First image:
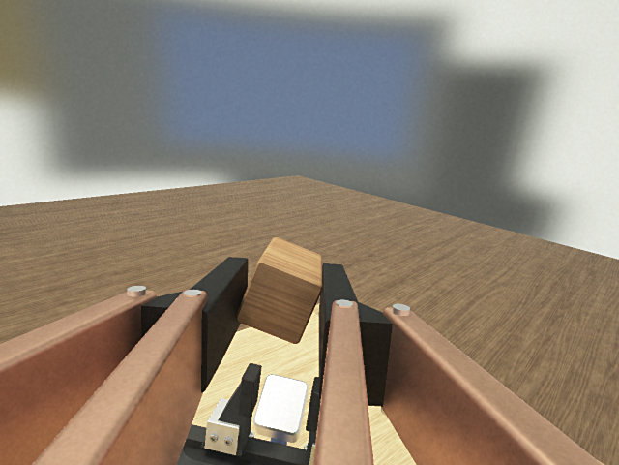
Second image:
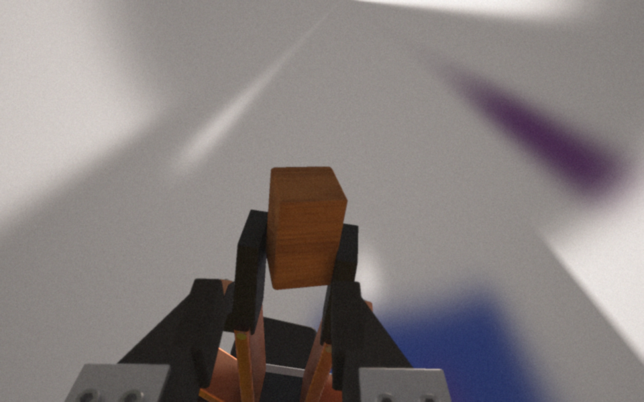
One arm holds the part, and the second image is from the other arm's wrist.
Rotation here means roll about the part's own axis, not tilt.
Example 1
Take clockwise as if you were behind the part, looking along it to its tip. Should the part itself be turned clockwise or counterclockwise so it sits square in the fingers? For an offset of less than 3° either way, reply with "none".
Counterclockwise

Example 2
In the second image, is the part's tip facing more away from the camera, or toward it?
Toward

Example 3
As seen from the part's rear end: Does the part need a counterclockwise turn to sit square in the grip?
Yes

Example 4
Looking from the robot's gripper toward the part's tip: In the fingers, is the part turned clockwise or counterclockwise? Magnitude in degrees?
18° clockwise

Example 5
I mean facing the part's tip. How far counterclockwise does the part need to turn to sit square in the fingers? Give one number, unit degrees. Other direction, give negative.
-18
